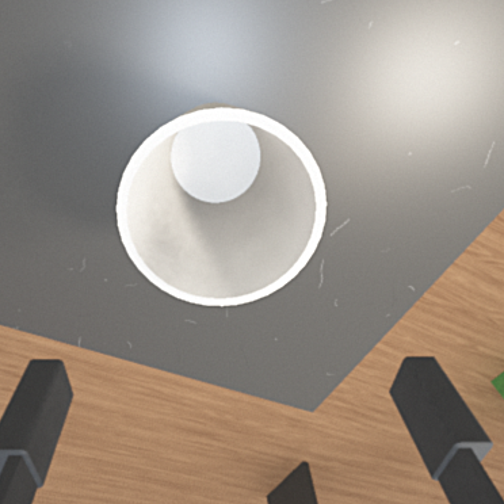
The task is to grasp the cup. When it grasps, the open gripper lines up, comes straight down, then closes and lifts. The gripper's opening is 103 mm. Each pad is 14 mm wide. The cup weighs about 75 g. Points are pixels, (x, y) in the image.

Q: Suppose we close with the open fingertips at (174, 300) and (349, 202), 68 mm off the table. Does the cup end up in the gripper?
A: No
